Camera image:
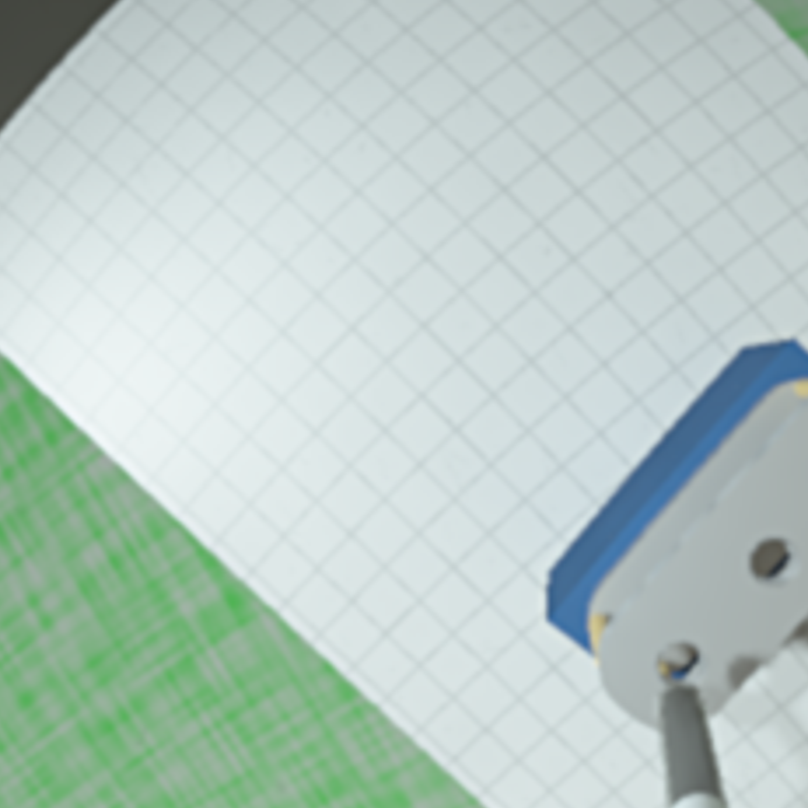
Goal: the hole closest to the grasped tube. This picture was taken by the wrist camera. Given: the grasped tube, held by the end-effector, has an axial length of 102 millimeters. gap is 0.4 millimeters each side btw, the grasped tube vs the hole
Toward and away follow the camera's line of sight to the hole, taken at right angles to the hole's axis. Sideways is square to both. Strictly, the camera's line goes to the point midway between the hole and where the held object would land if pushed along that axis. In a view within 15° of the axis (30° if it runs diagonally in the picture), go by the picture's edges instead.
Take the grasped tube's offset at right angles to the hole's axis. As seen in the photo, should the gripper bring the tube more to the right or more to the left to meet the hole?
It should bring it more to the right.
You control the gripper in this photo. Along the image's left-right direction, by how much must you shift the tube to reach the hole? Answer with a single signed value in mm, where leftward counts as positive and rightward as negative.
-3.5 mm
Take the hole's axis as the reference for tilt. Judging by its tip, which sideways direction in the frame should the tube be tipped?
Left
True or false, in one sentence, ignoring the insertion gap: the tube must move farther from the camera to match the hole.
True, it must move farther from the camera.
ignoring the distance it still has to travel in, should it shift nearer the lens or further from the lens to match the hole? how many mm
further from the lens, 2.9 mm
